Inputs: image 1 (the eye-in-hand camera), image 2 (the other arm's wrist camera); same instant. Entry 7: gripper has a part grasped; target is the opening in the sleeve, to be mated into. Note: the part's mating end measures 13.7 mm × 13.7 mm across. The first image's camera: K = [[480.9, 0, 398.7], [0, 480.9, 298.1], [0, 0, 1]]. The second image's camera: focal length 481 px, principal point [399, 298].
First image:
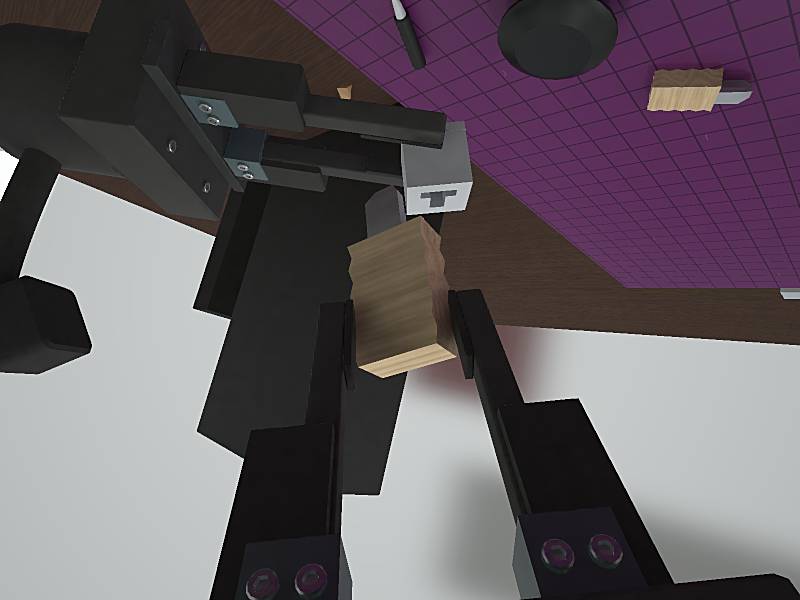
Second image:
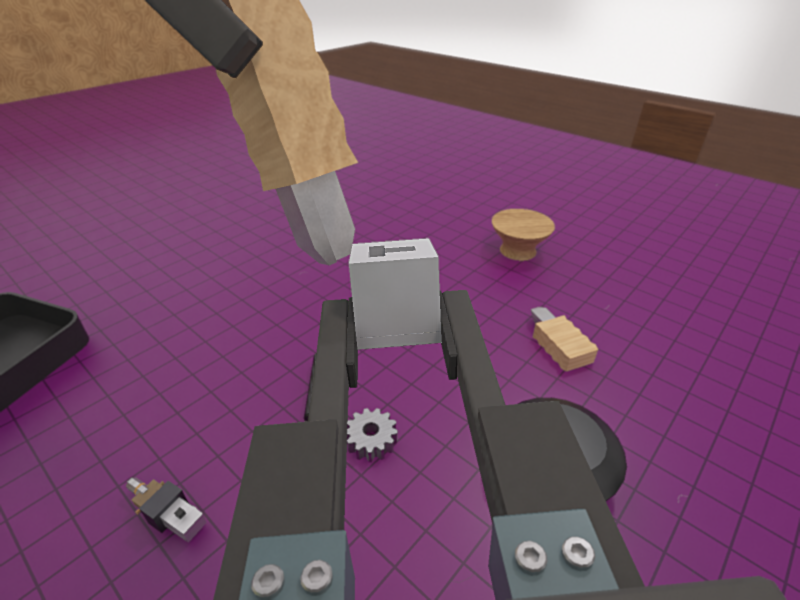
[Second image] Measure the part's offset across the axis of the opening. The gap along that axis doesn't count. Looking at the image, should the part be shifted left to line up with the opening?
No
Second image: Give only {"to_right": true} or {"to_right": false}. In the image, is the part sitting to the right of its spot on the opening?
{"to_right": false}
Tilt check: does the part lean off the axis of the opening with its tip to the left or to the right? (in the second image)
right
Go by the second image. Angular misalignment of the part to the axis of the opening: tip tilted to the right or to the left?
right
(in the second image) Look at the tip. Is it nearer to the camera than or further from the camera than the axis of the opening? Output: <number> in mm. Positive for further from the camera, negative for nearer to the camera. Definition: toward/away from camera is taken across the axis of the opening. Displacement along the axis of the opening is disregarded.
-19.6
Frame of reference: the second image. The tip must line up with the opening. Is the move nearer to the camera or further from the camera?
further
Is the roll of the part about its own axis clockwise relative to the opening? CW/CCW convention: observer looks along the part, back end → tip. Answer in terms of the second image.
no
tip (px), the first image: [388, 194]
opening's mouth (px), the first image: [437, 199]
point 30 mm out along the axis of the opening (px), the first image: [446, 268]
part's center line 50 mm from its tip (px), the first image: [401, 311]
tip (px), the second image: [336, 258]
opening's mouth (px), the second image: [392, 250]
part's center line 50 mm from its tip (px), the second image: [264, 63]
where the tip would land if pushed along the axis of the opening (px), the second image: [337, 271]
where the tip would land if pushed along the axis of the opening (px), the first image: [388, 186]
